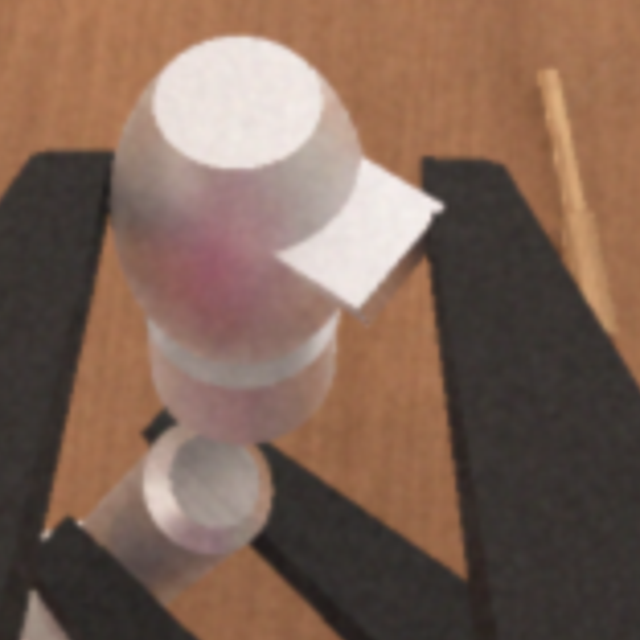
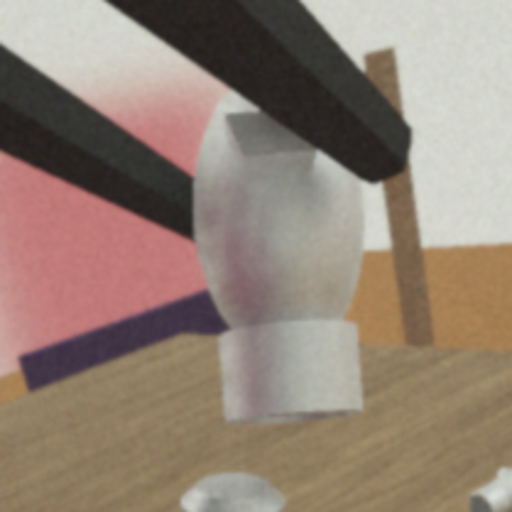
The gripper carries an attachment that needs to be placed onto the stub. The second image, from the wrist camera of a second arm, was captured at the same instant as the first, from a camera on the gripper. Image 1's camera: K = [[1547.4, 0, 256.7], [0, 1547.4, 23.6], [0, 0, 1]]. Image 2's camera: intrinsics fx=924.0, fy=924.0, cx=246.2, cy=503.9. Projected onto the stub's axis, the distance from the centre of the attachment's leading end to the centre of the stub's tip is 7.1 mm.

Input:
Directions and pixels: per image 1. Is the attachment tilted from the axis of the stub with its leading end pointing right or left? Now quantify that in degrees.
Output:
Right, 18.6°
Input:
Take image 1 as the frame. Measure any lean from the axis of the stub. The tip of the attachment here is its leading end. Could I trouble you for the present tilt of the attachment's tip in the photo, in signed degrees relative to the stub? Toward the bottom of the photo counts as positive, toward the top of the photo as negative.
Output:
+9.1°
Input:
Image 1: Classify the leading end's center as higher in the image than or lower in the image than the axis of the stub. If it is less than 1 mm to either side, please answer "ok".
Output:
Higher
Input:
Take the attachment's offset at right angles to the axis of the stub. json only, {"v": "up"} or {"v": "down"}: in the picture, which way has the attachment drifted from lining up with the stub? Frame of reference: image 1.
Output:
{"v": "up"}
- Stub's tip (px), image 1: (214, 479)
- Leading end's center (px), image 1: (242, 361)
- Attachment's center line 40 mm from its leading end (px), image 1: (237, 104)
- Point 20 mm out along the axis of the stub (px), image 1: (283, 417)
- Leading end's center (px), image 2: (293, 418)
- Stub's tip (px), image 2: (233, 485)
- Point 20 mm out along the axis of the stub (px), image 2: (232, 328)
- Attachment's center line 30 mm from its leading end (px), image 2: (276, 184)
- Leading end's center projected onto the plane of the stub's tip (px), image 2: (292, 469)
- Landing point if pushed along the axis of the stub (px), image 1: (221, 384)
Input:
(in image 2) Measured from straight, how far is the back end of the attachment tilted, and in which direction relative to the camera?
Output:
20.3°, away from the camera
